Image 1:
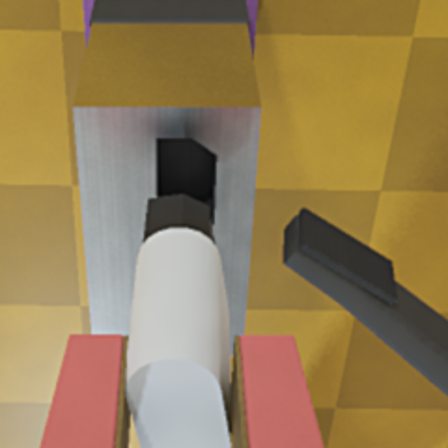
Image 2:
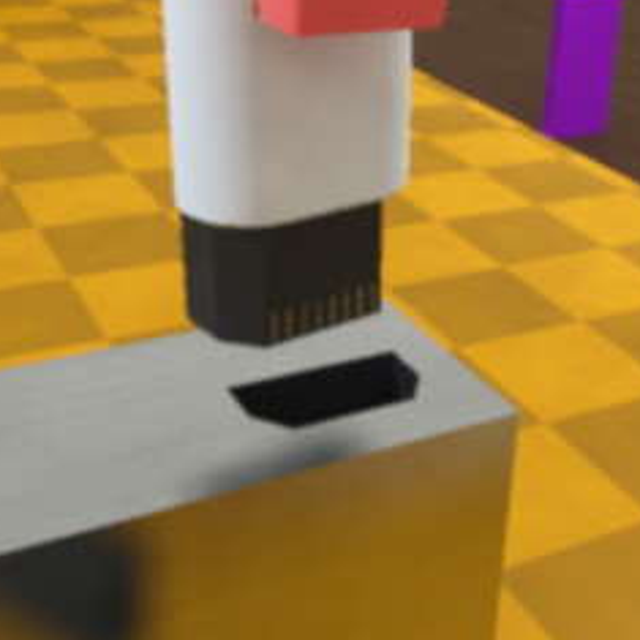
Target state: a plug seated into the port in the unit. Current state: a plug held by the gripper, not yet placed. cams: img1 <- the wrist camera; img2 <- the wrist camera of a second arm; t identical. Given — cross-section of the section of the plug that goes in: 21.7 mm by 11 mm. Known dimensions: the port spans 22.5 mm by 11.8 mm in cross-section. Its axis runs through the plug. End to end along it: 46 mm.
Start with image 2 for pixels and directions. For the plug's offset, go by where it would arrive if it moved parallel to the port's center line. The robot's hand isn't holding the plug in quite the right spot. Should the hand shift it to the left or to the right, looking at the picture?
It should shift it to the right.

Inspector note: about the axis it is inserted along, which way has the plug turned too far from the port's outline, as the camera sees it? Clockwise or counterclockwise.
counterclockwise

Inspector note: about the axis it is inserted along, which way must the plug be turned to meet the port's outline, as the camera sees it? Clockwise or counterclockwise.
clockwise

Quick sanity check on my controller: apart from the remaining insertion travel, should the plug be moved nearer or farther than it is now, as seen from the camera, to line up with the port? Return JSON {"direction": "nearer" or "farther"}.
{"direction": "farther"}

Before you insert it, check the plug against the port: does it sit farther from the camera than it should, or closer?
Closer
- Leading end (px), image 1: (186, 243)
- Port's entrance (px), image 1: (186, 190)
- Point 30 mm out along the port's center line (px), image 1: (186, 281)
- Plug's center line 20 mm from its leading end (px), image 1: (183, 309)
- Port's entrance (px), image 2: (333, 390)
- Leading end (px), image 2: (297, 313)
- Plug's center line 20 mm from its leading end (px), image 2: (294, 141)
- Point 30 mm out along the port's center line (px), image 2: (339, 149)
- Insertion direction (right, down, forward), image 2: [-0.06, 0.90, 0.43]
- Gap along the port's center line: 11.2 mm
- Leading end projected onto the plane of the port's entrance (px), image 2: (296, 399)
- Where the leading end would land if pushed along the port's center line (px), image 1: (186, 211)
